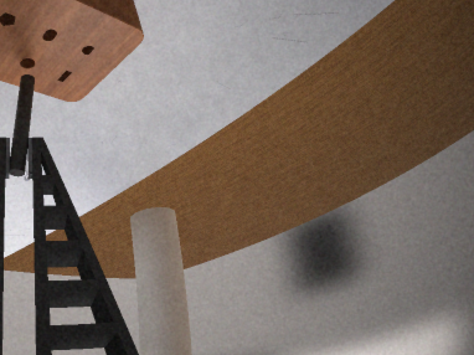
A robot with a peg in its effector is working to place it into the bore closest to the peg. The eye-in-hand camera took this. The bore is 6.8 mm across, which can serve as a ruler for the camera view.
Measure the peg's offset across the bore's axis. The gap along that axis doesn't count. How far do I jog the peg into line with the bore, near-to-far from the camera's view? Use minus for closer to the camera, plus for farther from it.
-1.4 mm

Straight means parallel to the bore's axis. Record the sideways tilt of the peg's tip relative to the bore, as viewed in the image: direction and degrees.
Right, 6°

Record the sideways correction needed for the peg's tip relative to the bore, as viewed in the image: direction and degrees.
Left, 6°
